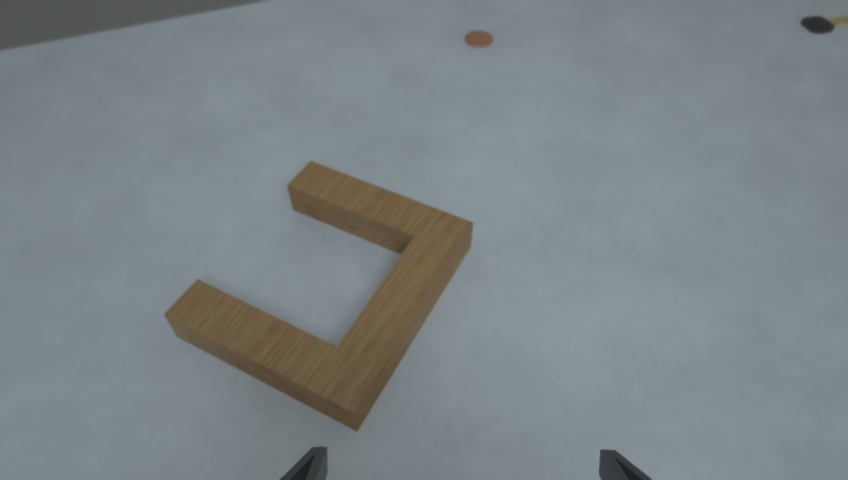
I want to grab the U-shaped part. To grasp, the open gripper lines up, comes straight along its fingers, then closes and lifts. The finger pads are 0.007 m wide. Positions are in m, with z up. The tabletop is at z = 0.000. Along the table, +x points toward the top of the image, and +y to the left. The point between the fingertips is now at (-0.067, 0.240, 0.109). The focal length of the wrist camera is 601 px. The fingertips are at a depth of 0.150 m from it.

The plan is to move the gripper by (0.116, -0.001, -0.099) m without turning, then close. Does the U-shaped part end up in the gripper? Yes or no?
No
